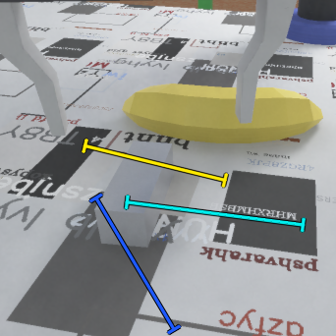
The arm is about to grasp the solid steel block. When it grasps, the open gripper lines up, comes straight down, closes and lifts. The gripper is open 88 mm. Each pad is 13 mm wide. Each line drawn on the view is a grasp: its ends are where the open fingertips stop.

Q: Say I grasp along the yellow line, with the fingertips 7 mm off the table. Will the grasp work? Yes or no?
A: Yes
